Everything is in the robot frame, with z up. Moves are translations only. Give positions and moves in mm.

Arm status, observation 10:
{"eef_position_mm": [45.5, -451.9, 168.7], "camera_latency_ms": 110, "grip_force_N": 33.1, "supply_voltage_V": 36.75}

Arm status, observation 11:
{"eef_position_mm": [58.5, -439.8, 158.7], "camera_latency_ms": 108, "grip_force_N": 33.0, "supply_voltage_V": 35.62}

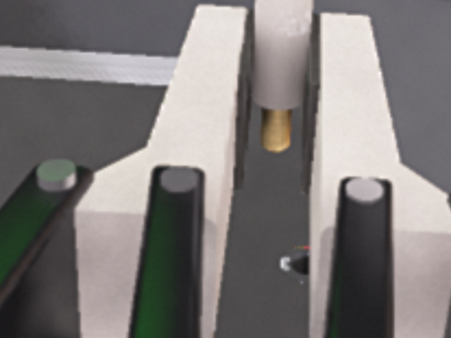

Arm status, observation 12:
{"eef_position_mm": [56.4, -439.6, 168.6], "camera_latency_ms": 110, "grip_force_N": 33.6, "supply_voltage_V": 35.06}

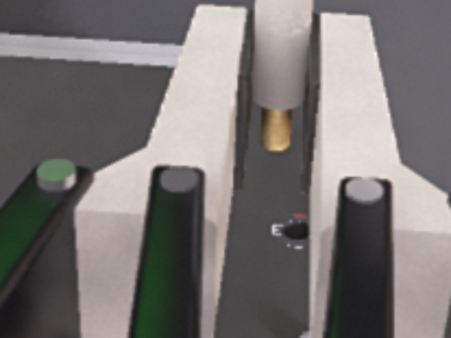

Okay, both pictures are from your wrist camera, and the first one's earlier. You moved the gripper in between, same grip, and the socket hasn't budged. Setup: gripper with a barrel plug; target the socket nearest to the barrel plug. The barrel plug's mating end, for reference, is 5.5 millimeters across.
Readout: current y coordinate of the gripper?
-439.6
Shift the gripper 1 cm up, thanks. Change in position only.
[0.0, 0.0, 10.0]
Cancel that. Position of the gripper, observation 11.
[58.5, -439.8, 158.7]
